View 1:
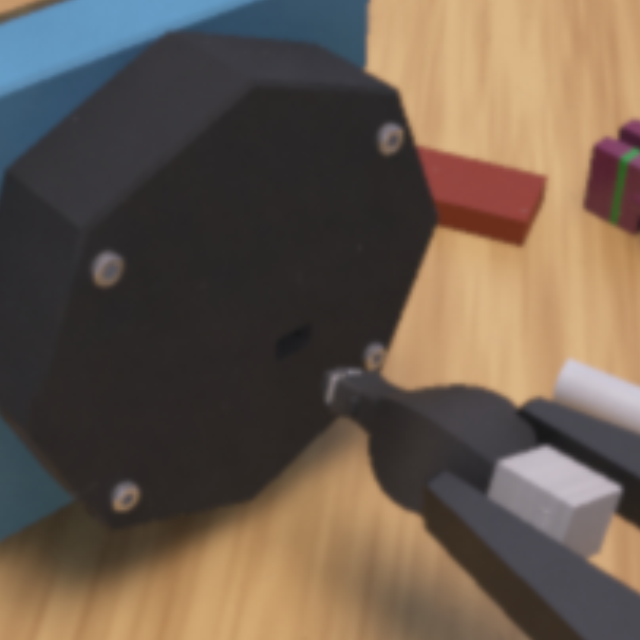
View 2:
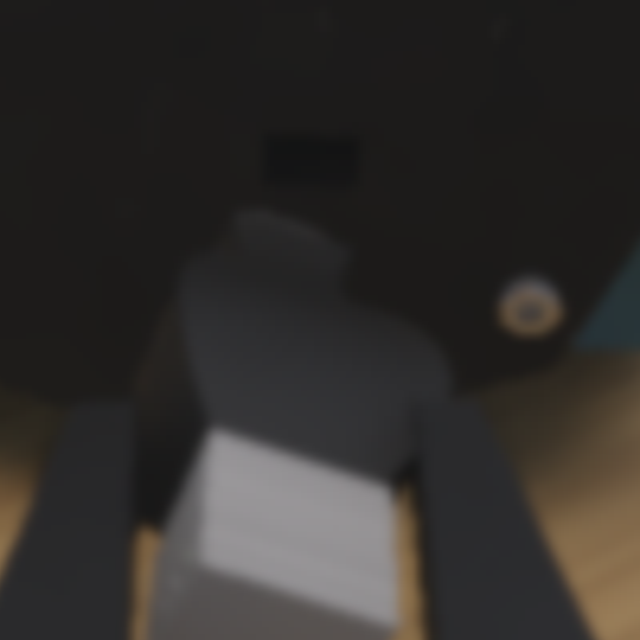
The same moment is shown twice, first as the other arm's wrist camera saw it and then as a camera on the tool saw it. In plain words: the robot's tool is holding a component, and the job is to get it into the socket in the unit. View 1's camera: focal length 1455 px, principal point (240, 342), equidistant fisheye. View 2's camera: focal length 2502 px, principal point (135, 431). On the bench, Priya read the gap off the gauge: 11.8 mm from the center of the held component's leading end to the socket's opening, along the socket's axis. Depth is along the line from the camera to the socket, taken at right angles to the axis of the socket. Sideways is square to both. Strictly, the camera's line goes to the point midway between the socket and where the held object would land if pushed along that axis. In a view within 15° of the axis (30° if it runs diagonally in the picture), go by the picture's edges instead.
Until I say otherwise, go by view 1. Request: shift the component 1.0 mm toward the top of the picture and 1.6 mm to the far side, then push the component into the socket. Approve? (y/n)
No. Swing the component's rear end 5° toward the bottom of the picture and 3° to the far side, pivoting on its tip. Roll it 20° counterclockwise, as seen from its rear end. Then make that move, and push it straight in.
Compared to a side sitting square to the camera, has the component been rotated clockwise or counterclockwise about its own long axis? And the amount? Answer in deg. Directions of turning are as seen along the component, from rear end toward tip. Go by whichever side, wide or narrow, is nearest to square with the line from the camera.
Hard to tell from this view: probably between 9° counterclockwise and 37° counterclockwise. A closer look or another angle would help.
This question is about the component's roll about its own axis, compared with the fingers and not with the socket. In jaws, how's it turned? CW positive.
+21°
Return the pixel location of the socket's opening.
(294, 341)
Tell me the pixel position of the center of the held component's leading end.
(331, 377)
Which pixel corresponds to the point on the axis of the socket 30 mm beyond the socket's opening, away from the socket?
(412, 431)
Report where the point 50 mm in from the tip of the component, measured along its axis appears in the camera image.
(558, 513)
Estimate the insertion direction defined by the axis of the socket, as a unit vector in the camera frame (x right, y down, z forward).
[-0.63, -0.49, 0.60]
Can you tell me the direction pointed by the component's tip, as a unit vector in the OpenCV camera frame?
[-0.66, -0.40, 0.63]
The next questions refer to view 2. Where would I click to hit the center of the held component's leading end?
(281, 232)
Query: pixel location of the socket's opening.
(310, 161)
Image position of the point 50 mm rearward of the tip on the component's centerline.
(267, 606)
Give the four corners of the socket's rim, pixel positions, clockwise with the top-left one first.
(262, 133), (360, 138), (358, 189), (260, 184)
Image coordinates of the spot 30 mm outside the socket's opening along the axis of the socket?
(290, 375)
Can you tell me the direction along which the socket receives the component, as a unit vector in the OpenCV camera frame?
[0.11, -0.63, 0.77]
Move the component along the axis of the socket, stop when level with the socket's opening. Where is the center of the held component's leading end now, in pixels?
(289, 154)
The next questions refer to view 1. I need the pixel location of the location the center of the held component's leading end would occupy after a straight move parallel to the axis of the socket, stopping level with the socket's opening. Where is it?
(286, 343)
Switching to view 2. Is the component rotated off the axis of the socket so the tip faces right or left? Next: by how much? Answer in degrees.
left, 2°
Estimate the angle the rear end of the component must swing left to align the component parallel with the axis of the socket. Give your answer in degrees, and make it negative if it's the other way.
2
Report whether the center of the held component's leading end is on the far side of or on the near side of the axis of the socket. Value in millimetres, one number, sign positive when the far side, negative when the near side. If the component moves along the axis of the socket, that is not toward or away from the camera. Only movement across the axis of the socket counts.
-0.5
